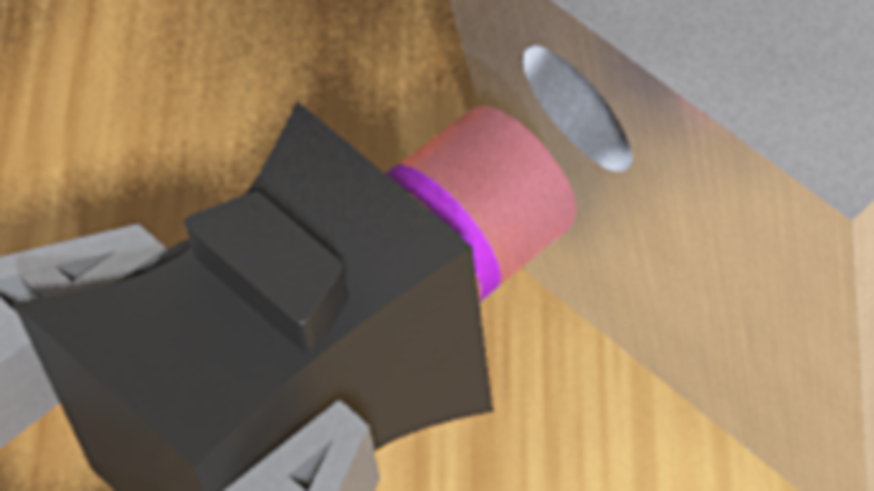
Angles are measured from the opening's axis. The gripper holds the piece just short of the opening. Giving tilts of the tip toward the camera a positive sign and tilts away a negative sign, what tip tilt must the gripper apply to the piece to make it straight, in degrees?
+3°
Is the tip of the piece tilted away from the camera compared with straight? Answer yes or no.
yes
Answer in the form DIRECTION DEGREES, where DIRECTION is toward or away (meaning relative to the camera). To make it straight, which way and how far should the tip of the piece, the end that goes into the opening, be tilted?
toward 3
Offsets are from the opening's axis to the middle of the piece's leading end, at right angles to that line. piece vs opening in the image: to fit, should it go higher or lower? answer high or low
high
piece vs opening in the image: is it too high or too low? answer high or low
low
